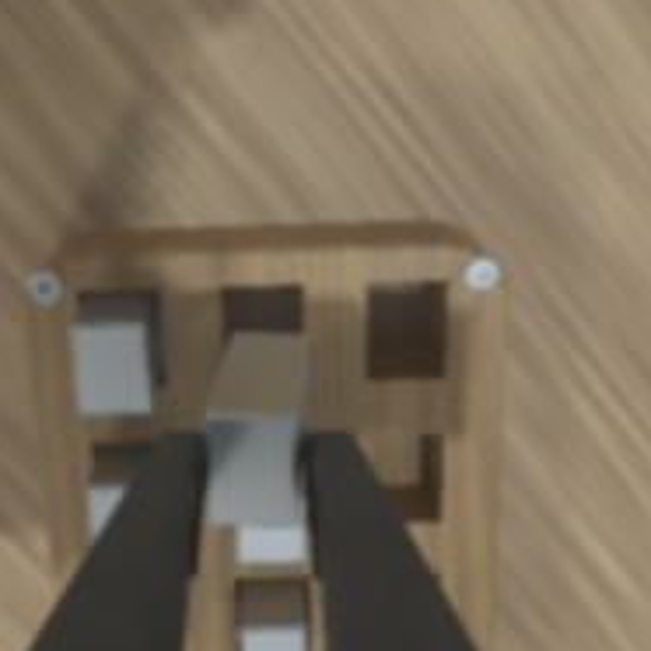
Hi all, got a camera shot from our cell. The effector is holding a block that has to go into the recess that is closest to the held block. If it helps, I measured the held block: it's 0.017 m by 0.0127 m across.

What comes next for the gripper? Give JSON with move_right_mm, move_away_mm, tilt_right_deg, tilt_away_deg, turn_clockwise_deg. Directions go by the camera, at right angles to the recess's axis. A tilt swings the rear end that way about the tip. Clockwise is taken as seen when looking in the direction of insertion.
{"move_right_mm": -1.6, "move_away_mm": 1.3, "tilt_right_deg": 6, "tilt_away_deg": 0, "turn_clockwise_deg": -2}

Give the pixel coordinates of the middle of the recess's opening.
(264, 335)

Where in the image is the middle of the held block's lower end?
(273, 381)

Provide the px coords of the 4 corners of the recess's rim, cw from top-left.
(220, 286), (304, 283), (306, 383), (225, 385)

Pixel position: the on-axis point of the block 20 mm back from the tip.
(260, 434)

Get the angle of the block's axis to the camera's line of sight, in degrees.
23°

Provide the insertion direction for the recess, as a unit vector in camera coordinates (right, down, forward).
[0.00, -0.33, 0.95]

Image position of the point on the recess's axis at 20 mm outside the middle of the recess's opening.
(264, 375)

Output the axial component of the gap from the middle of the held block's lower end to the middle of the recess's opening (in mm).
25.7 mm

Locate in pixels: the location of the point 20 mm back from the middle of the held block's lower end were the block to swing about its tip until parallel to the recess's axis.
(275, 433)

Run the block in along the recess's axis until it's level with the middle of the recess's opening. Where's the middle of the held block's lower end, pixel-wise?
(272, 328)

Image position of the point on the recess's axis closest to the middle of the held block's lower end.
(264, 388)

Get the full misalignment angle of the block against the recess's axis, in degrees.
6°
